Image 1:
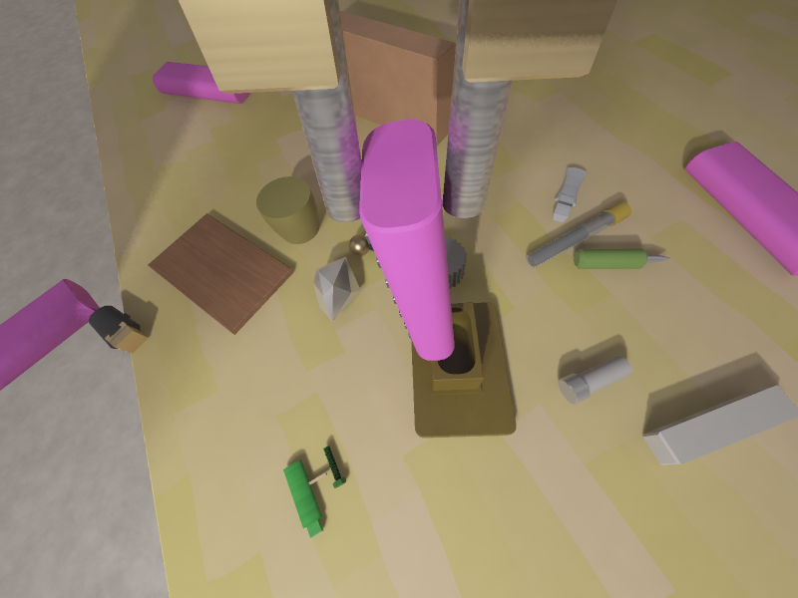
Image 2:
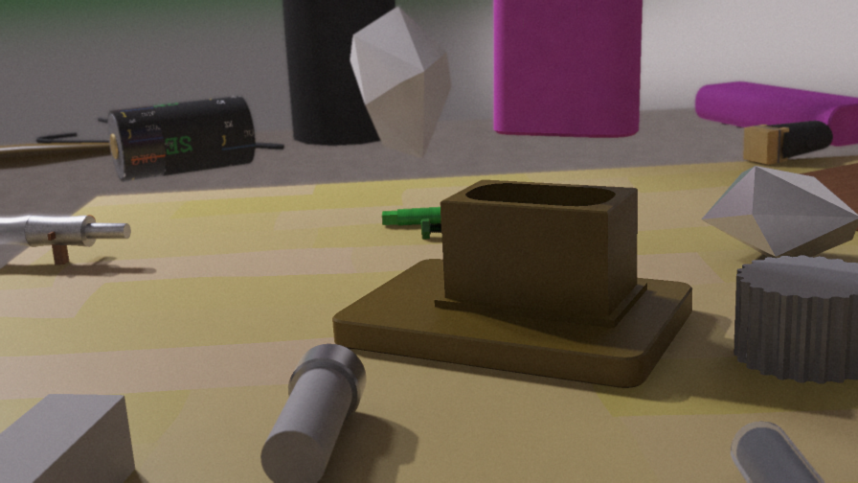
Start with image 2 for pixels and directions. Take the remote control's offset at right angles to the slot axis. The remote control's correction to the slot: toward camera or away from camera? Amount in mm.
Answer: Toward camera, 9.0 mm.
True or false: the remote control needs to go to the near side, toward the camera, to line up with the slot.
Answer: True
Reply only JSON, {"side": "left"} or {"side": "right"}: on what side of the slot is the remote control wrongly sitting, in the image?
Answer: {"side": "right"}
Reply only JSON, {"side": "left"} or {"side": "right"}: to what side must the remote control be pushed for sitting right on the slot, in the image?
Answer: {"side": "left"}
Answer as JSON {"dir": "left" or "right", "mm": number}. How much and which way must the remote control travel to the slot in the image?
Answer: {"dir": "left", "mm": 6.6}
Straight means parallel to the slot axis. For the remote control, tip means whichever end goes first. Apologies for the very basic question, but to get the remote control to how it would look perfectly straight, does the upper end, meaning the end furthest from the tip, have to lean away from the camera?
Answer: No
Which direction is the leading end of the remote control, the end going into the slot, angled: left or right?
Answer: left
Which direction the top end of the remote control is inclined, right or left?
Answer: It is inclined to the right.
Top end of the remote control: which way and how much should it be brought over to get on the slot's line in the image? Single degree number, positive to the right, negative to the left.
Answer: -2°
